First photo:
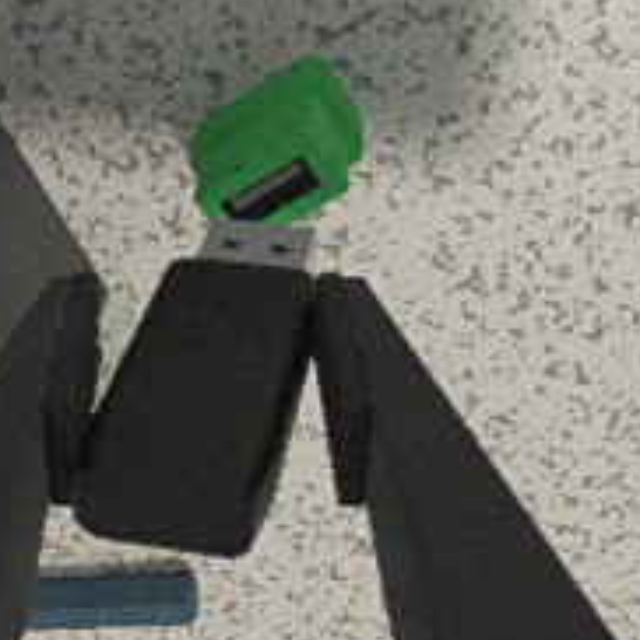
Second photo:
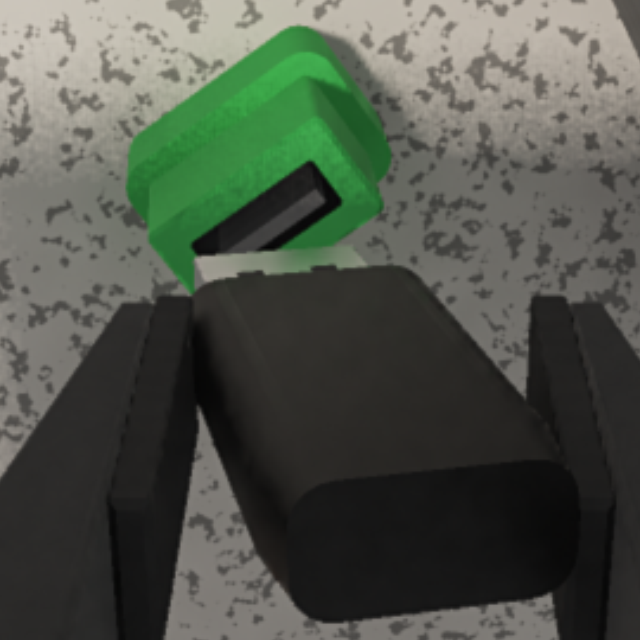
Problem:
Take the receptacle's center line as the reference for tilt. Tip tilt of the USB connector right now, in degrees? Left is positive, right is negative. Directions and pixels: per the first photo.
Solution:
-7.0°
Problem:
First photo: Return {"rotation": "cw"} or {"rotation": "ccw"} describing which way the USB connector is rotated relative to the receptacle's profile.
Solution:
{"rotation": "cw"}
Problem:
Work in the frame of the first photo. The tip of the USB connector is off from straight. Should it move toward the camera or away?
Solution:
away
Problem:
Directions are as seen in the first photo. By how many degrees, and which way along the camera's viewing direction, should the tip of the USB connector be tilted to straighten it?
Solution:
4.6° away from the camera
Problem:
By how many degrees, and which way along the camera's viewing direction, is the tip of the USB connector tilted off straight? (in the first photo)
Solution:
4.6° toward the camera
